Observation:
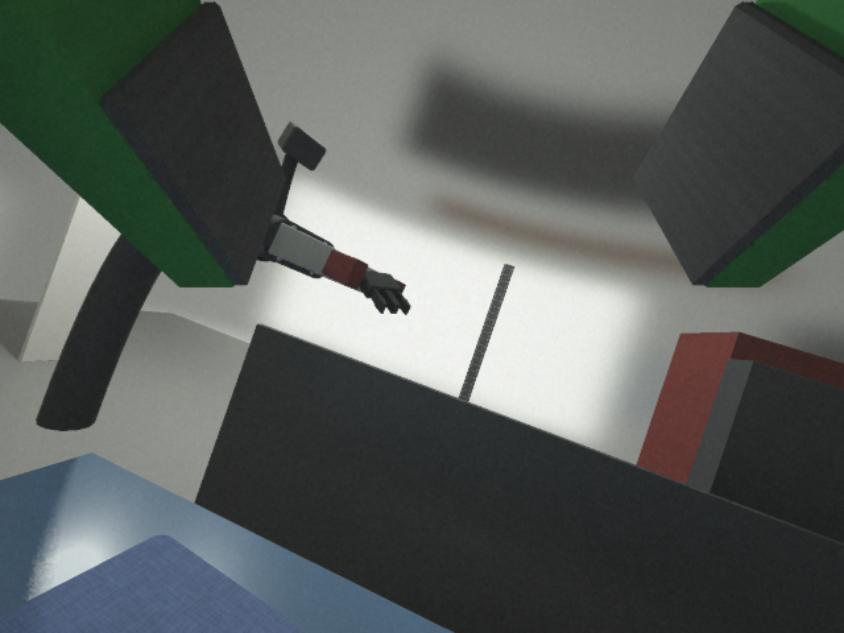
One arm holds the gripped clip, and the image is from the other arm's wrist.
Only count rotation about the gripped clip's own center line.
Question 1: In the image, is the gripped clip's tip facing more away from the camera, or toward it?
Toward

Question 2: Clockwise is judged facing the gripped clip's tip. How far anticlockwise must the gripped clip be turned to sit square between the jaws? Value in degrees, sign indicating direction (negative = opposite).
-18

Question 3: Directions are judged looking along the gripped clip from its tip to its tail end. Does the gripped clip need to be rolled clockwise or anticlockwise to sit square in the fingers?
Clockwise
